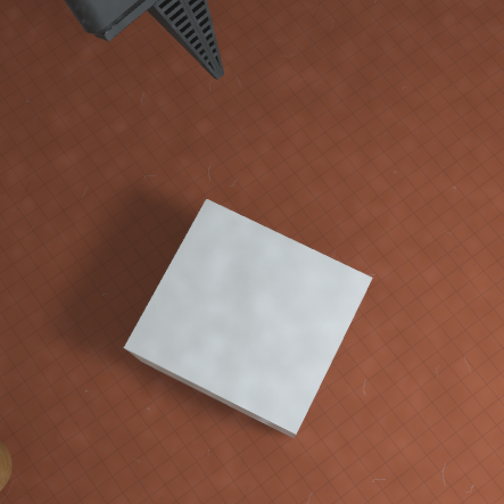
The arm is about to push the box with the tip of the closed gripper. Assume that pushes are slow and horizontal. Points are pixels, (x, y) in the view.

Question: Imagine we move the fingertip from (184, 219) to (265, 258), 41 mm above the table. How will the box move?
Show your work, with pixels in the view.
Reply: In the view, it goes mostly right.
The center of mass is at (251, 322).
The push's line passes above the center of mass.
Pushing right, above the center of mass, turns it clockwise.
Answer: It slides, and turns clockwise by about 25° (seen from above).
